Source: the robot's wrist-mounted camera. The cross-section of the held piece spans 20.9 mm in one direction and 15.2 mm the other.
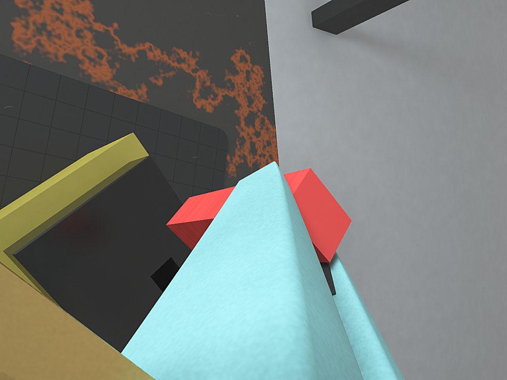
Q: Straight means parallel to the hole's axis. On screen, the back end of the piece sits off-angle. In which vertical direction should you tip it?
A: Down

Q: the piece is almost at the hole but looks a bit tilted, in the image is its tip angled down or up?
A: its tip is angled down.

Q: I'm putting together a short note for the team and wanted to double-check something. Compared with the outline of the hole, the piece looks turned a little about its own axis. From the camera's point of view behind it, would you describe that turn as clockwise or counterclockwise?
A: Counterclockwise

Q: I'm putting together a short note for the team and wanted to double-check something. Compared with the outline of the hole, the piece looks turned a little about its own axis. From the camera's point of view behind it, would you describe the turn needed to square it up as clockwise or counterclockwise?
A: Clockwise

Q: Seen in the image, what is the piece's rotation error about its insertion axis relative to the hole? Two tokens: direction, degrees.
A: anticlockwise 9

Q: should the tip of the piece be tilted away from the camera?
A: no

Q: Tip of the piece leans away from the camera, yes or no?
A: Yes

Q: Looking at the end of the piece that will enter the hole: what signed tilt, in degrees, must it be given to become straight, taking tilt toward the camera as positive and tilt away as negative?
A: 3°

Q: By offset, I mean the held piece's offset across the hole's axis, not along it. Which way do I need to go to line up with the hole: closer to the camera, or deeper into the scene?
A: Deeper into the scene.

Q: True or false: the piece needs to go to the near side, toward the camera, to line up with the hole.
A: False

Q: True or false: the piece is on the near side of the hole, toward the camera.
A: True

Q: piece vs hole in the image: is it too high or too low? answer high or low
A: high

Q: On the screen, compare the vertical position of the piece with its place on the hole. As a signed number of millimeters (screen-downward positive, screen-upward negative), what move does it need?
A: +26.0 mm

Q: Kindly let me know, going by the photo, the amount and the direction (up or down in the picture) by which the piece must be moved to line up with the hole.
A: Down, 26.0 mm
